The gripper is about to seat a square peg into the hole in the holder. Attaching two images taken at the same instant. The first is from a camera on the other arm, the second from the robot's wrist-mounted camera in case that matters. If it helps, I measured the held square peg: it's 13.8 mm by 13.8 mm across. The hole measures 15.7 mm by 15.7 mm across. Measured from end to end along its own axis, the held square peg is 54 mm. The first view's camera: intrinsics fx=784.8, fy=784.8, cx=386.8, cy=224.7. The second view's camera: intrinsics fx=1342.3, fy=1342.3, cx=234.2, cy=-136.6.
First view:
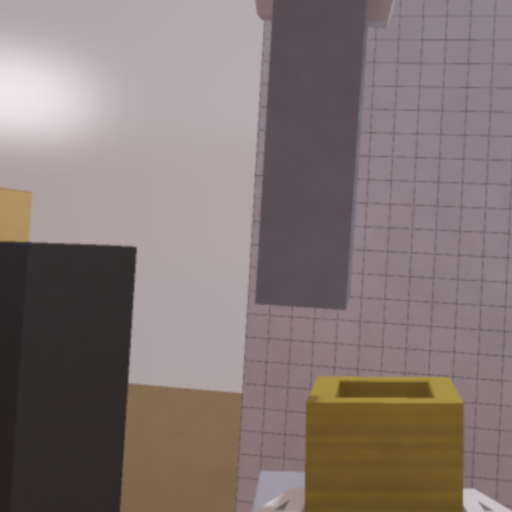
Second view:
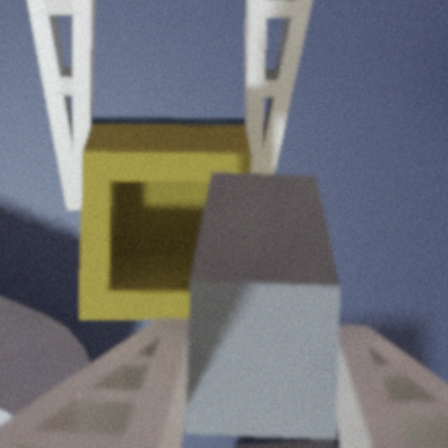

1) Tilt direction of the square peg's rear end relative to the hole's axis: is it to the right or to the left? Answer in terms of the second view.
Left

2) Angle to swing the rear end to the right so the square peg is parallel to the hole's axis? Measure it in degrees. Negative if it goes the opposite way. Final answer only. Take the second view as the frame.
2.9

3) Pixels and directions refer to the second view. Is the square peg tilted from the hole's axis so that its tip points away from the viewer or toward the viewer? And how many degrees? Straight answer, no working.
Away, 4.6°

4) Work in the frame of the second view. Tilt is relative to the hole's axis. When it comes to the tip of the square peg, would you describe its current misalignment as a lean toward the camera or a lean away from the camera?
Away

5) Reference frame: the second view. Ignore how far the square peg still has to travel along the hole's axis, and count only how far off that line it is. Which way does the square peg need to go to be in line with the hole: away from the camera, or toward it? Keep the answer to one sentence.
It needs to go away from the camera.

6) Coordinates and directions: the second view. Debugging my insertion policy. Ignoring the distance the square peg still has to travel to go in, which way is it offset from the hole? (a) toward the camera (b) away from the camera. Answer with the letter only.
a
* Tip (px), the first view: (305, 300)
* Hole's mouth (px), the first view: (384, 388)
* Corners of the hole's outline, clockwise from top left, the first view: (339, 380), (428, 380), (434, 397), (334, 397)
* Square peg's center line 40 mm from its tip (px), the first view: (320, 48)
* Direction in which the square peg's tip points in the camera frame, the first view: [-0.07, 1.00, 0.05]
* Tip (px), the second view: (262, 226)
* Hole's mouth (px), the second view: (165, 236)
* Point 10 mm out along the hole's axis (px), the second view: (164, 259)
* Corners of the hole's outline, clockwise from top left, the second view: (110, 181), (221, 182), (219, 291), (109, 290)
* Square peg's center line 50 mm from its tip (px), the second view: (262, 347)
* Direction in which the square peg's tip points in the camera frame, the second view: [0.02, 0.04, 1.00]
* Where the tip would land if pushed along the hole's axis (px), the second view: (256, 194)
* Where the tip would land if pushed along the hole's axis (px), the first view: (303, 394)

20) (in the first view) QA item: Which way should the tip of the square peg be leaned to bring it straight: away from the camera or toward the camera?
The tip should be leaned 4.5° toward the camera.

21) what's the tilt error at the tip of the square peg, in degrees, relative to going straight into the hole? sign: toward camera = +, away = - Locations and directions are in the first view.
-4.5°
